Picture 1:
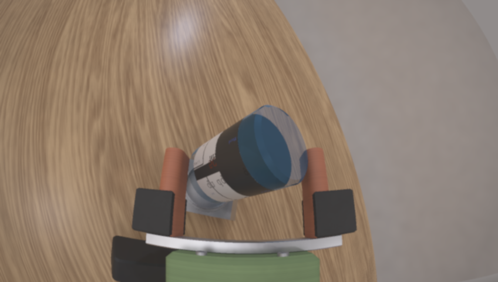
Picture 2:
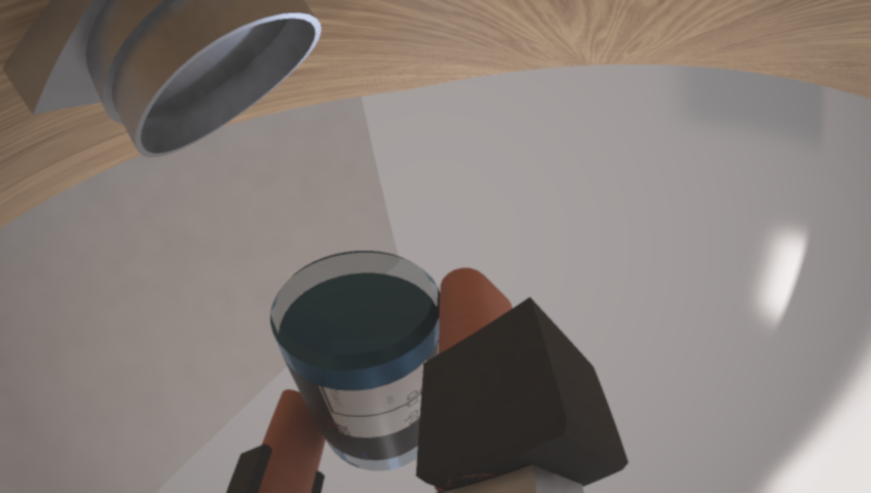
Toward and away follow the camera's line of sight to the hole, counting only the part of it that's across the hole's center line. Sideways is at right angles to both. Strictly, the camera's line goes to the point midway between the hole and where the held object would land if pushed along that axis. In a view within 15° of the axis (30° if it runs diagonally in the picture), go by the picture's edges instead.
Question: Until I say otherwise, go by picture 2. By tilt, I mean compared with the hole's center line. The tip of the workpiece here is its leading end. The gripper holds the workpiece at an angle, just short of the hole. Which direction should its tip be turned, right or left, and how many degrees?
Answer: Left, 24 degrees

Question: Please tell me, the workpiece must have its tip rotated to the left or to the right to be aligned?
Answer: To the left.

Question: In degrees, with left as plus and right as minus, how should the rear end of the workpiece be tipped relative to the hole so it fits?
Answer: -24°

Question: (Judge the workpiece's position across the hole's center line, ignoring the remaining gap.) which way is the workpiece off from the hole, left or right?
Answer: left

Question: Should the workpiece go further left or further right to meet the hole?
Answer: right

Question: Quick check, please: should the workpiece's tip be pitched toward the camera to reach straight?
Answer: No
